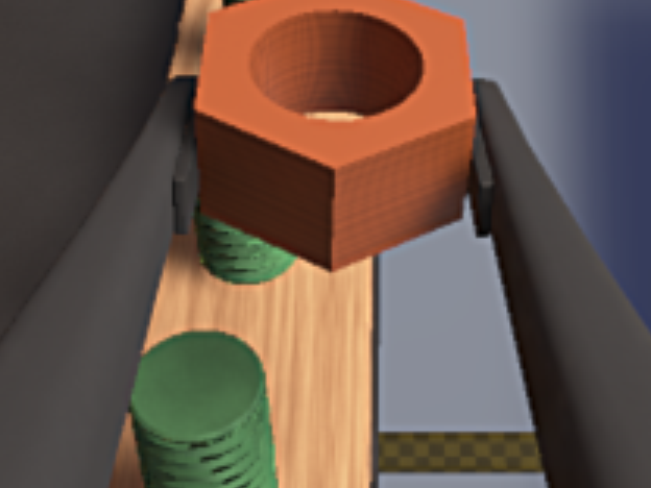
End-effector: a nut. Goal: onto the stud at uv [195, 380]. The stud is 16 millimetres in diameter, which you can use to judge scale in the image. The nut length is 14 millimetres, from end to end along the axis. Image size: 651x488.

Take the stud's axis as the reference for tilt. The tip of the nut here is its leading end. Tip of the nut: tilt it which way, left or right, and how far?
4° to the right
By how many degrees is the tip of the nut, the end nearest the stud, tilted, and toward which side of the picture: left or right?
4° to the left
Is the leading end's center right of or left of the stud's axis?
right
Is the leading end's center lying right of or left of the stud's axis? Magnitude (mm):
right, 17 mm
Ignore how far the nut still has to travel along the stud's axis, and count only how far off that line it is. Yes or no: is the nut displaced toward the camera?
No
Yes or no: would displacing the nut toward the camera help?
Yes
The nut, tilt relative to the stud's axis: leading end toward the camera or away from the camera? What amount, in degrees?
away, 1°
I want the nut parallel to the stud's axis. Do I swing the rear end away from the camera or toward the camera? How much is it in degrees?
away, 1°
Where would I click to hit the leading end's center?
x=332, y=166
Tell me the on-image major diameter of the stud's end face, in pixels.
132 px
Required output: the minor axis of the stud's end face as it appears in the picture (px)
103 px
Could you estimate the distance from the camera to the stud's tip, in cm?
14.8 cm
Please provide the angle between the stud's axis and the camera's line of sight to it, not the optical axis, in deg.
39°
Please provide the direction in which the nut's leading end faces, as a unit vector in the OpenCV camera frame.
[-0.04, 0.79, 0.61]
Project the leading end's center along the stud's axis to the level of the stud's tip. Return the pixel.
x=340, y=334
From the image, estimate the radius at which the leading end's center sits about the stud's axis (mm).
17 mm
